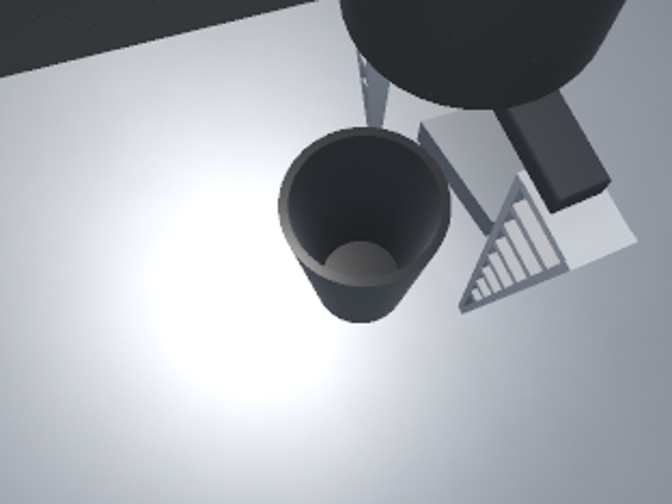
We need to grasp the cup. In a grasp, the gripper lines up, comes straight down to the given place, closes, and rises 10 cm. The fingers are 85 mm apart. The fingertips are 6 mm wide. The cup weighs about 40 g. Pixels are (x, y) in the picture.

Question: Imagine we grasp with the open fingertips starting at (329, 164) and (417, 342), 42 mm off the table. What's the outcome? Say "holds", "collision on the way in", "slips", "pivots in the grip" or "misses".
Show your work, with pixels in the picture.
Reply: Way in: clear.
The fingers overlap it by 30 mm from their tips.
Width at the pads: 61 mm
Once gripped, the pads press on it head-on.
Weight: about 40 g
Center of mass: (362, 249), 2 mm horizontally from the middle of where it's gripped
The pads can hold that.
Answer: holds
